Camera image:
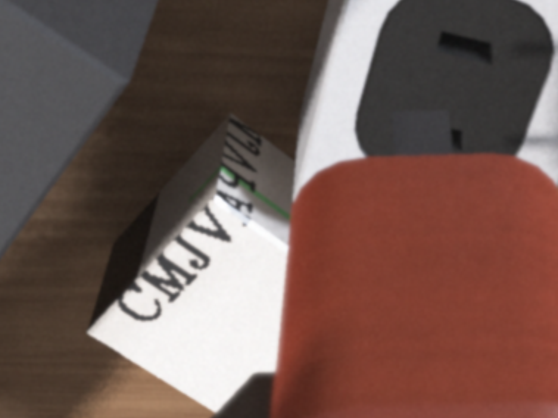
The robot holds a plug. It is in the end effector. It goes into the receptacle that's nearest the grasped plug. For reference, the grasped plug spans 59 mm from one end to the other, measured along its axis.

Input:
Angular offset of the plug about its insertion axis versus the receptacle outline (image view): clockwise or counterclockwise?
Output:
counterclockwise
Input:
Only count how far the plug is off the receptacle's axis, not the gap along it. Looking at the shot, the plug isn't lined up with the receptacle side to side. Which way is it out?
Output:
Left
